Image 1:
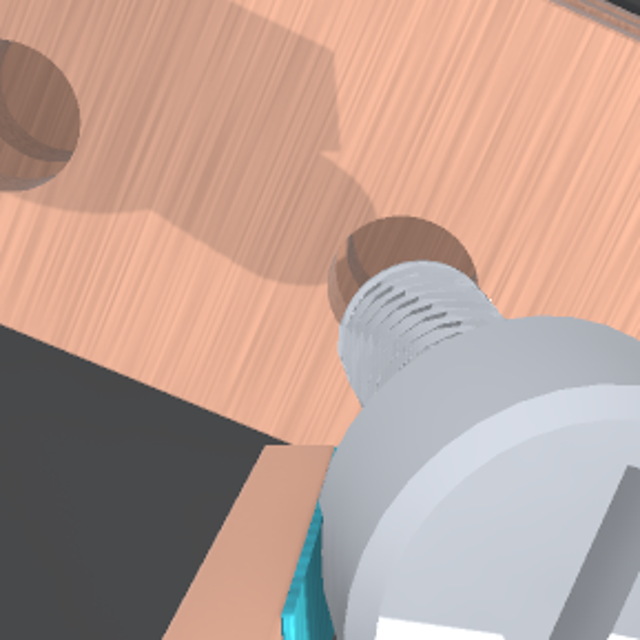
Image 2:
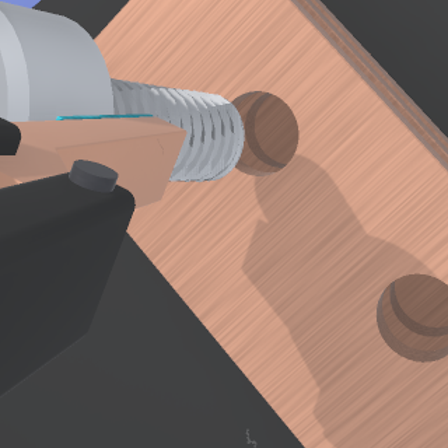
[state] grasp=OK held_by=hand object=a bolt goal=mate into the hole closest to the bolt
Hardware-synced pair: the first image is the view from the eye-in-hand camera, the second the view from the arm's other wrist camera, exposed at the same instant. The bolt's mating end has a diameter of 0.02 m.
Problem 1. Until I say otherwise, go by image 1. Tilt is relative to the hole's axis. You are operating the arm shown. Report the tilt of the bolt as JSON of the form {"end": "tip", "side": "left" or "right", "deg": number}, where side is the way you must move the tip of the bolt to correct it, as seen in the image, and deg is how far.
{"end": "tip", "side": "right", "deg": 17}
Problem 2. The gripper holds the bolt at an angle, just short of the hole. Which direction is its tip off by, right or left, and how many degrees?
Left, 17 degrees
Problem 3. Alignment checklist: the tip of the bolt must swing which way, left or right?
right
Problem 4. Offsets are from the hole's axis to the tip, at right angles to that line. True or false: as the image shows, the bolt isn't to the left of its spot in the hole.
True
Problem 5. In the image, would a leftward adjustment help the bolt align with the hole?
Yes
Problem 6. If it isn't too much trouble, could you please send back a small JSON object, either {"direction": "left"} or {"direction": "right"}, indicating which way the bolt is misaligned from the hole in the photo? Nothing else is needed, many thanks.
{"direction": "right"}
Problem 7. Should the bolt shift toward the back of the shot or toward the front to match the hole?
Toward the back
